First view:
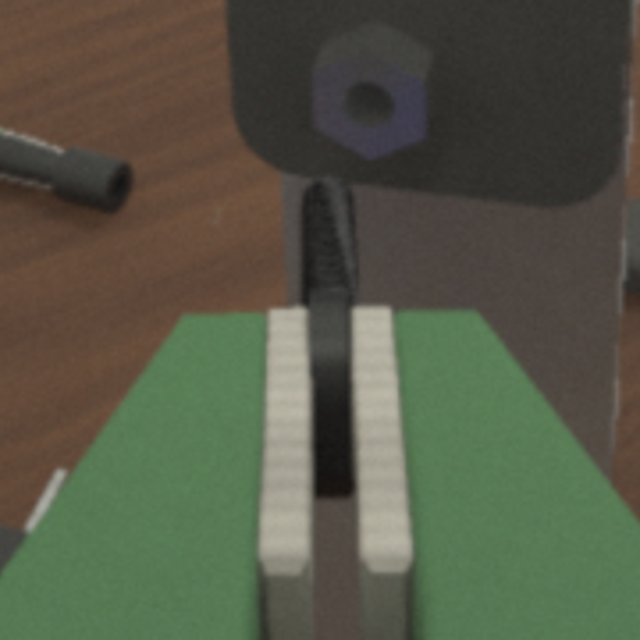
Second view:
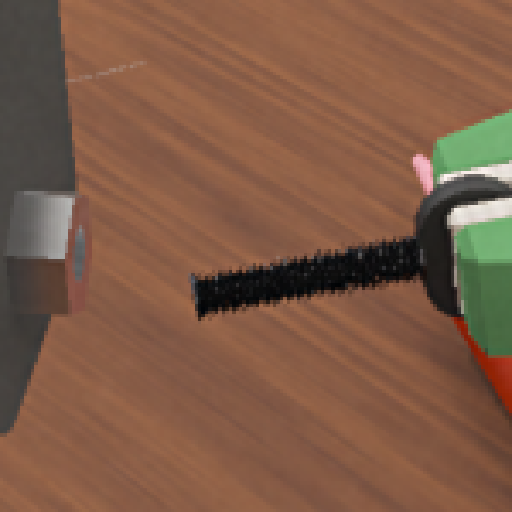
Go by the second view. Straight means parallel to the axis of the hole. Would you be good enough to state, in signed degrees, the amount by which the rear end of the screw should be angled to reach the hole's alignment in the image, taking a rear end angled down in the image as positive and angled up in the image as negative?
+13°
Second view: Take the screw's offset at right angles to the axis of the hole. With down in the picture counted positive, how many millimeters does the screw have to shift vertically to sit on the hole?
-3 mm
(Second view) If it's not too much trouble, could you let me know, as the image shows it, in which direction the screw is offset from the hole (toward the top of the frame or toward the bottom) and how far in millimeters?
Toward the bottom of the frame, 3 mm
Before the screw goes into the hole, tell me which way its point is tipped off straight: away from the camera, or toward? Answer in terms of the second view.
Toward
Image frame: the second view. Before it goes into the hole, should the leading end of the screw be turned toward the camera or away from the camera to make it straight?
away
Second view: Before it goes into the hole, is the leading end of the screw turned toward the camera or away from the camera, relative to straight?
toward
